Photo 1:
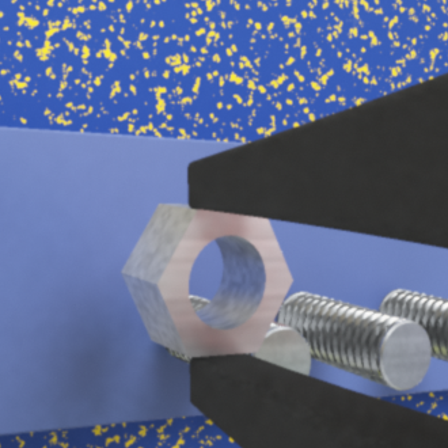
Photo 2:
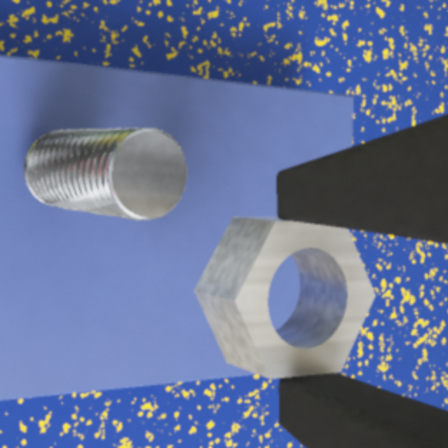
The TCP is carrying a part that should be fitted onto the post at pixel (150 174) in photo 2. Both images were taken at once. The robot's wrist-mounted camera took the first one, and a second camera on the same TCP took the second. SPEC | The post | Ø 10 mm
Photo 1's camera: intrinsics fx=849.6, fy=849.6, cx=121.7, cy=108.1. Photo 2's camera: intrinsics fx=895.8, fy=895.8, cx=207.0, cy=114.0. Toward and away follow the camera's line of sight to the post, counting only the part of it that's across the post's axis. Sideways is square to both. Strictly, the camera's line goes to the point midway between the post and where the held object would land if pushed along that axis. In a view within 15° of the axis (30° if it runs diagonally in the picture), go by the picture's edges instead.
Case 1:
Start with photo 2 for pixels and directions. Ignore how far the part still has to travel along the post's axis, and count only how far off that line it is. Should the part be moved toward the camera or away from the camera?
toward the camera
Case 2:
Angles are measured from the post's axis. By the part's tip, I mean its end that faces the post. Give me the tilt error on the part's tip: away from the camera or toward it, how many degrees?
Away from the camera, 2°
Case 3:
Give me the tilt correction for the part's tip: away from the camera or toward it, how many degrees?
Toward the camera, 2°
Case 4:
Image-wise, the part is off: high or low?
Low
